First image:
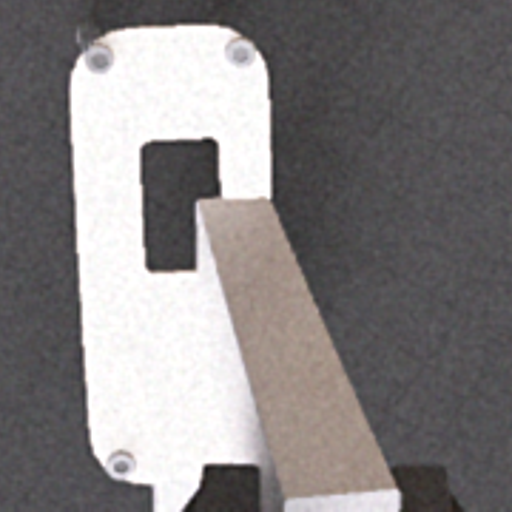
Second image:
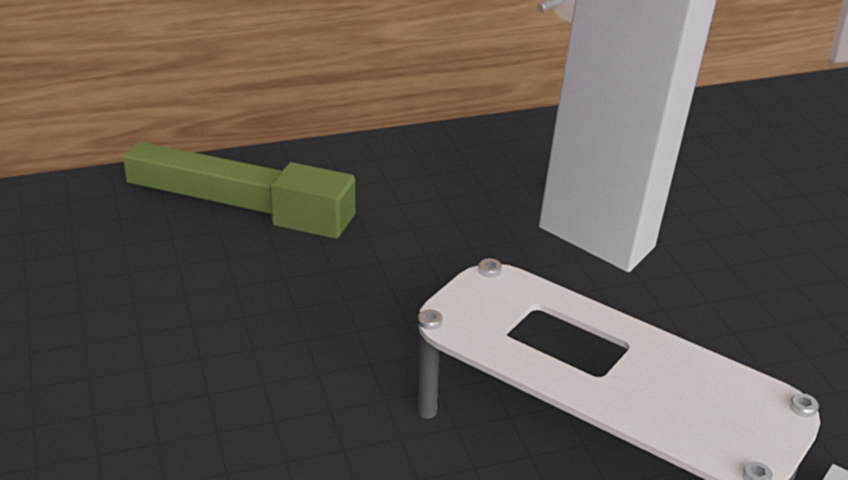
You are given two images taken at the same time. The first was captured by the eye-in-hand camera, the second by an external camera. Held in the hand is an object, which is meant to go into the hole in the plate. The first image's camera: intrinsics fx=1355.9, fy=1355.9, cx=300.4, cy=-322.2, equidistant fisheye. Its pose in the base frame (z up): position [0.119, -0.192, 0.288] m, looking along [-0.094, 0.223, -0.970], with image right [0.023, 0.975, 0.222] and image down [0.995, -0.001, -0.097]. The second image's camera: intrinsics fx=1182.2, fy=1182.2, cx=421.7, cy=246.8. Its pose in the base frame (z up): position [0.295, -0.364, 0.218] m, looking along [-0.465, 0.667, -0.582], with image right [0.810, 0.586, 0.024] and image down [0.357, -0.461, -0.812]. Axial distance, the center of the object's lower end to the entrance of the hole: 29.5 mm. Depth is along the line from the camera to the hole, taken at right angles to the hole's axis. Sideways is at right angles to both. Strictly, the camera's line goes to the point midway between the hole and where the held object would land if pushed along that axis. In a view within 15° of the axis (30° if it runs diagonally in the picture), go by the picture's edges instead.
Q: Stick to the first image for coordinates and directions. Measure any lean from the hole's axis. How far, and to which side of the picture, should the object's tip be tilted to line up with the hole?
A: 5° to the left
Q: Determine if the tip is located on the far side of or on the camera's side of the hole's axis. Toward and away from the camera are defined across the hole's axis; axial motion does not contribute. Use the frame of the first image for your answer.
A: far side
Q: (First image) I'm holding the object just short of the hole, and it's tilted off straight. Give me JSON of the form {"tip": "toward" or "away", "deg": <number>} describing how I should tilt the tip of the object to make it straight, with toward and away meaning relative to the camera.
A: {"tip": "away", "deg": 3}
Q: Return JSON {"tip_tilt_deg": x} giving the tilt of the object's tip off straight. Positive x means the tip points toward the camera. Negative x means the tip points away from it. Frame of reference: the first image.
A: {"tip_tilt_deg": 3}
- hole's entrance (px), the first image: [182, 206]
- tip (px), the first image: [233, 261]
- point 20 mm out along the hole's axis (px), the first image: [197, 237]
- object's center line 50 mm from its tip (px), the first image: [277, 397]
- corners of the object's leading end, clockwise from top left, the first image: [196, 198], [270, 196], [268, 321], [197, 324]
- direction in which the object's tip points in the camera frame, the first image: [-0.17, 0.02, 0.99]
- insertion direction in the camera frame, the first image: [-0.22, 0.10, 0.97]
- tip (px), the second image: [596, 235]
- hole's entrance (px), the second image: [567, 339]
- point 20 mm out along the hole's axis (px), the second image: [575, 274]
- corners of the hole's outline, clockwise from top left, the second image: [501, 333], [535, 301], [633, 345], [601, 380]
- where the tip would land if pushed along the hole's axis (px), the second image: [583, 332]
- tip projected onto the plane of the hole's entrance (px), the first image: [207, 214]
